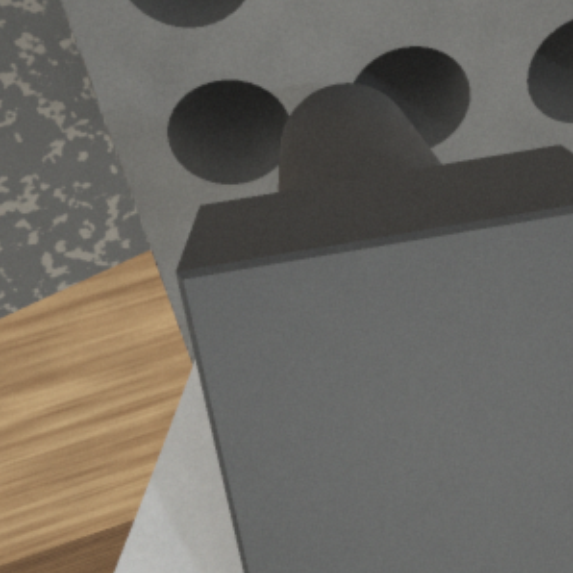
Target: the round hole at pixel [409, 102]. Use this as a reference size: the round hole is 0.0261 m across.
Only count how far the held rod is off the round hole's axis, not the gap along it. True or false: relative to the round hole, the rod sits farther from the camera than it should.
False
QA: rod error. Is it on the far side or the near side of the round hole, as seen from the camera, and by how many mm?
Near side, 5.2 mm
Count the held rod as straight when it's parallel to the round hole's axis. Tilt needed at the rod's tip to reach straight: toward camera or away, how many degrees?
Toward, 24.0°
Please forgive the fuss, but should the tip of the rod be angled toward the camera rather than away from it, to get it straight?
Yes
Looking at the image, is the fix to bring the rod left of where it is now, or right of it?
The fix is to bring it right.
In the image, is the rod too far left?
Yes
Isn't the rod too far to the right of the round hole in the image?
No
